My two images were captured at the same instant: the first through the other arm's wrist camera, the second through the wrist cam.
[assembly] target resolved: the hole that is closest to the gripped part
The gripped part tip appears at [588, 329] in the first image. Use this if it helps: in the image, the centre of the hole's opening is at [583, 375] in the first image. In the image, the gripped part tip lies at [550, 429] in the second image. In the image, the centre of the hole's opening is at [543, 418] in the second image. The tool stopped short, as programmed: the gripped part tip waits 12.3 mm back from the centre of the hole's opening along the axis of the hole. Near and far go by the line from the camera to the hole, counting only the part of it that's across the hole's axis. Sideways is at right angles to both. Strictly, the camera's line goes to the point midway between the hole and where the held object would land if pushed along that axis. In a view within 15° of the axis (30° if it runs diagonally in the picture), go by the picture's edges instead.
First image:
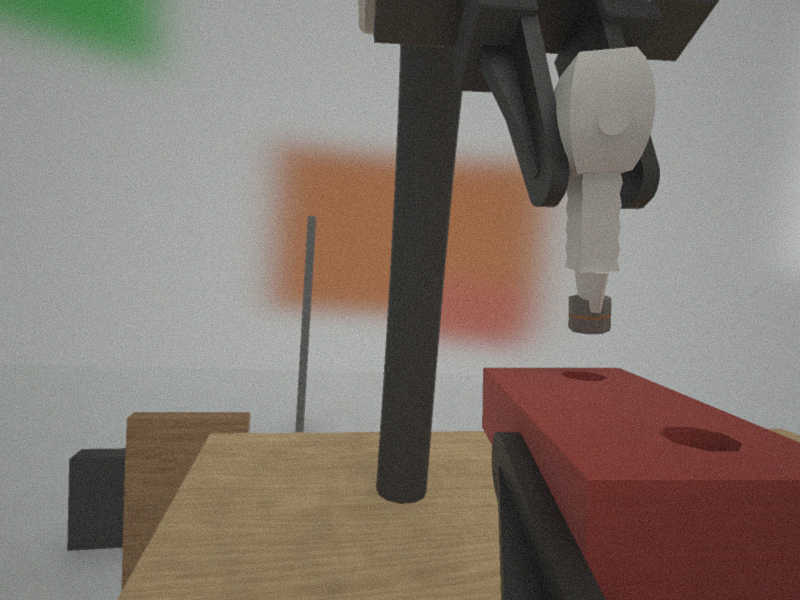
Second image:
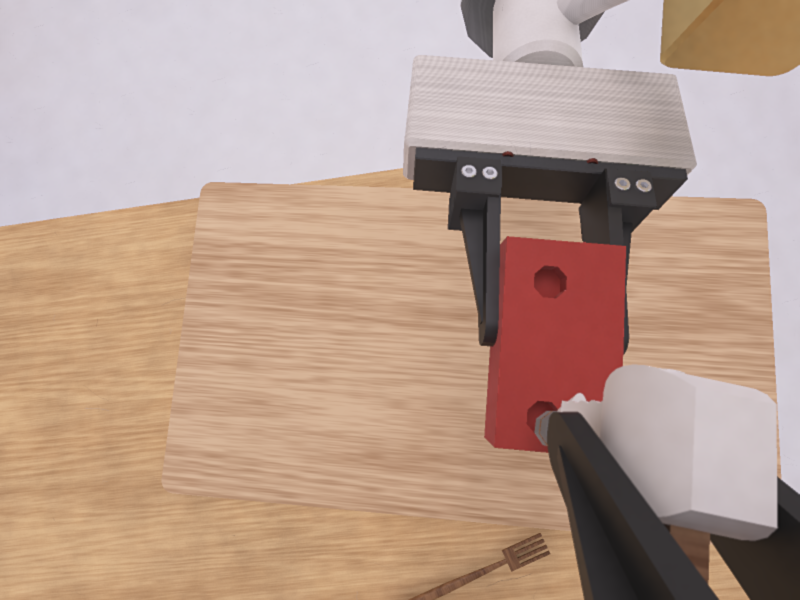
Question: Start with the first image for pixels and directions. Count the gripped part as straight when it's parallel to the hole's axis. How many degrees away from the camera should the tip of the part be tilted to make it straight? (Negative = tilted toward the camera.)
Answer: -7°
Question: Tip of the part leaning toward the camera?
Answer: No
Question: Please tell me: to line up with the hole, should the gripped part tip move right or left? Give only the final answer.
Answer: Left
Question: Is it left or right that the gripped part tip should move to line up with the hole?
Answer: Left
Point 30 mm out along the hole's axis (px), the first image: [586, 264]
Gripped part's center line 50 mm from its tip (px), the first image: [593, 137]
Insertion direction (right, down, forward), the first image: [0.00, 1.00, 0.06]
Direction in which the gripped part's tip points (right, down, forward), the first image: [0.05, 0.98, 0.17]
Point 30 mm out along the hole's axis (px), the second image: [581, 435]
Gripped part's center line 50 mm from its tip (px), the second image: [658, 444]
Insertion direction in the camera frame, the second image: [0.01, 0.12, 0.99]
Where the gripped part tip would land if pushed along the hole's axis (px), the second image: [538, 422]
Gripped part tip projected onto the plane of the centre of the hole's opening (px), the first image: [587, 374]
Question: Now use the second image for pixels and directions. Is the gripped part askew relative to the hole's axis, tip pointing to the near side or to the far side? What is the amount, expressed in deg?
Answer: Near side, 1°
